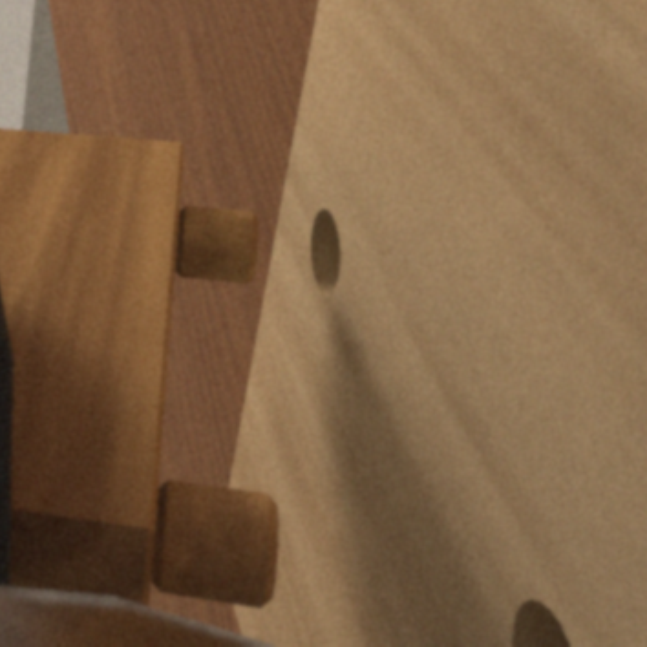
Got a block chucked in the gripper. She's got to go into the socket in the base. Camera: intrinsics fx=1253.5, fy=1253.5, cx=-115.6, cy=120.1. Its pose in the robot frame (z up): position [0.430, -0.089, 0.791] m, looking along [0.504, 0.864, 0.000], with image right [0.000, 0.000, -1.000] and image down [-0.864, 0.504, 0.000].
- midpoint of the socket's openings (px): [412, 418]
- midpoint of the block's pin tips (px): [263, 368]
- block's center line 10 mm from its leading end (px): [138, 354]
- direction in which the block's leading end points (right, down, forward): [0.97, 0.08, -0.23]
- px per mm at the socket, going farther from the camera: 5.1
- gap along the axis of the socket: 11.6 mm
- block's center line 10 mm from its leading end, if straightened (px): [140, 368]
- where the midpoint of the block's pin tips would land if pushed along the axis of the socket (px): [405, 368]
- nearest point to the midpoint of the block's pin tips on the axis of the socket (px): [268, 418]
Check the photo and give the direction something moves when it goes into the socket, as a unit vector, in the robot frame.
[0.00, 0.00, -1.00]
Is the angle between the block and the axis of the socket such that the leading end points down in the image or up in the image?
down
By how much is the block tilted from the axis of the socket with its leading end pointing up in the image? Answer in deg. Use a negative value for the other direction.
-7.1
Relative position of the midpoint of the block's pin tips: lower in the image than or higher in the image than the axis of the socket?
higher
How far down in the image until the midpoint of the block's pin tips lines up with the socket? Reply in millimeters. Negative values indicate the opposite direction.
3.9
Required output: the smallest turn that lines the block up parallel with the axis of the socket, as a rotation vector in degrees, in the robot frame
[9, -11, 0]
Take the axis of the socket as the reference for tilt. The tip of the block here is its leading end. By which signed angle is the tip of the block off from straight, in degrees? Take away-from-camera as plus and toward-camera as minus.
-12.3°
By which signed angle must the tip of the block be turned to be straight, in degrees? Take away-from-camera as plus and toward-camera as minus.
+12.3°
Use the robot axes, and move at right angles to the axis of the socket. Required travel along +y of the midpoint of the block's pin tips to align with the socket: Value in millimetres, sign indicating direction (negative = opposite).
0.7
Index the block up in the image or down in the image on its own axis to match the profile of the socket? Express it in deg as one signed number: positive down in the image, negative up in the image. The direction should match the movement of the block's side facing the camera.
9.4
